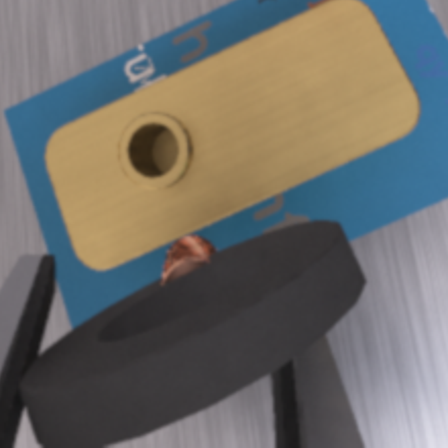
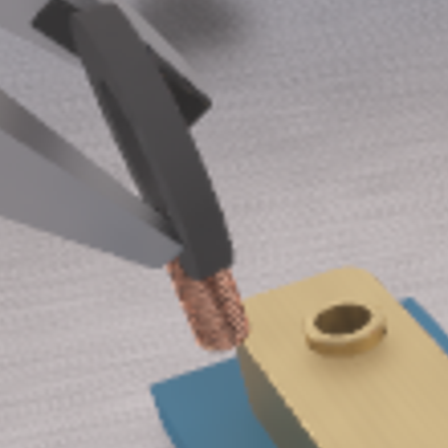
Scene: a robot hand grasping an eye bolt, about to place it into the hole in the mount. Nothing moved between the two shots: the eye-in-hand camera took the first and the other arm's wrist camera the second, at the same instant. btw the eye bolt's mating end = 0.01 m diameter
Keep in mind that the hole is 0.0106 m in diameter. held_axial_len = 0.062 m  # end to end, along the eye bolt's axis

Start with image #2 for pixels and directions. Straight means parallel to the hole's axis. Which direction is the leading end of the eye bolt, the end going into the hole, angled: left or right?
right
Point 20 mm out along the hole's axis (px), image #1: [122, 147]
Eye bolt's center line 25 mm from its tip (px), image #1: [193, 291]
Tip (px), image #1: [192, 263]
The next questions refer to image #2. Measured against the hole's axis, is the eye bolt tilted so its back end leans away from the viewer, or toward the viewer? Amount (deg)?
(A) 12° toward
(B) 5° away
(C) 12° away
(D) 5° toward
A
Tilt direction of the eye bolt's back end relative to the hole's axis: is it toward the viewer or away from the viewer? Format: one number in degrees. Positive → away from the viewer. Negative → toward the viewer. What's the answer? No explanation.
-12
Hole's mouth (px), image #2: [343, 319]
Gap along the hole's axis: 6 mm
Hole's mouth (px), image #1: [153, 149]
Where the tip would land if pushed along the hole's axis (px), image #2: [230, 359]
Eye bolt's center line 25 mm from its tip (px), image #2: [183, 225]
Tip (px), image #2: [223, 333]
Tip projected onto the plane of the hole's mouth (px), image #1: [198, 259]
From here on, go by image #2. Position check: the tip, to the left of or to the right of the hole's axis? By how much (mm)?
21 mm left
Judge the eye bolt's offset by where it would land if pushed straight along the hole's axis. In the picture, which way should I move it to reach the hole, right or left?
right
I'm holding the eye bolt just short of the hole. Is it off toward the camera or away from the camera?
It's off toward the camera.
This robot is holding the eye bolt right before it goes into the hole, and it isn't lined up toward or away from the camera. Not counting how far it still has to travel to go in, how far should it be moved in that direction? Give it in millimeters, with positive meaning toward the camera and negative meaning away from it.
-6 mm
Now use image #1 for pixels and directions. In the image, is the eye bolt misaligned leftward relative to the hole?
No
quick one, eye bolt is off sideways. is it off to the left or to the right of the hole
to the right
